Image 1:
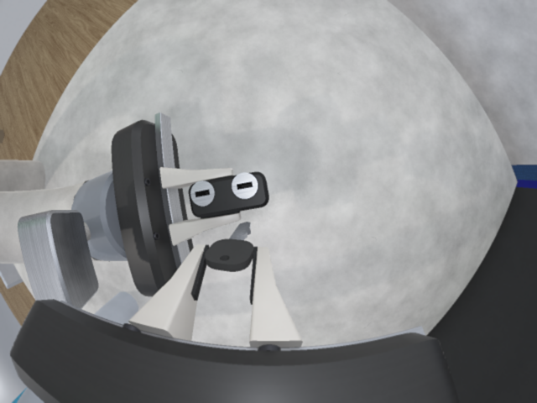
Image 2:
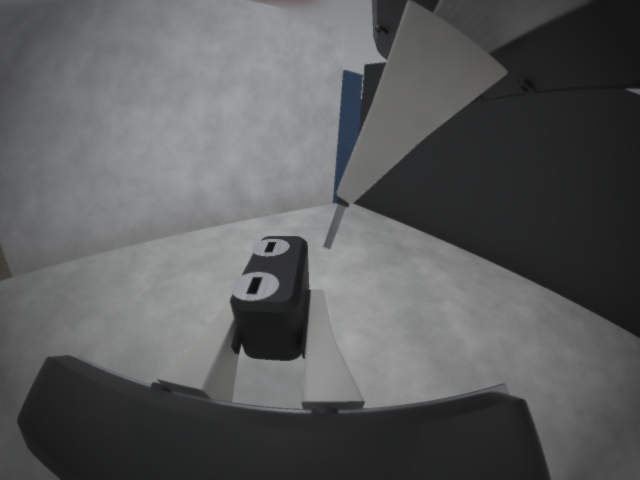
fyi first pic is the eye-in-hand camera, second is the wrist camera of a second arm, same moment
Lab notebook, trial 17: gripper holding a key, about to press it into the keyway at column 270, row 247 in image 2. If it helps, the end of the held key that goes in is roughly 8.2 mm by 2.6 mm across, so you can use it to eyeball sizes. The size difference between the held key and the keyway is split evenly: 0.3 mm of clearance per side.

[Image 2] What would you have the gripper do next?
Tilt the key's tail end 13.6° left and 14.9° farther from the camera, pivoting on its tip. Twist it 10.2° counterclockwise, as seen from its tail end. Move the key 20.5 mm left and 4.0 mm farther from the camera. Then push it straight in.
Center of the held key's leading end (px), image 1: [248, 224]
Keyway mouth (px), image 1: [244, 185]
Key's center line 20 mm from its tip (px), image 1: [237, 242]
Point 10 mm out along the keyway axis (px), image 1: [242, 184]
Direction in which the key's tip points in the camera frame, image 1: [0.16, -0.31, 0.94]
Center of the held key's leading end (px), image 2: [326, 247]
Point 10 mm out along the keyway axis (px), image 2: [267, 221]
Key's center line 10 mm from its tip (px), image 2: [334, 225]
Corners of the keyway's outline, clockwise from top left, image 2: [268, 241], [276, 242], [272, 252], [263, 252]
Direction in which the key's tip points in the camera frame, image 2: [-0.26, 0.77, 0.58]
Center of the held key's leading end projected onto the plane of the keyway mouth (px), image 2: [326, 249]
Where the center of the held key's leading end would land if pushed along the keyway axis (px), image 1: [248, 223]

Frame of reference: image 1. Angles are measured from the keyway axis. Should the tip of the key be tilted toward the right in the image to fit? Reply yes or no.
no
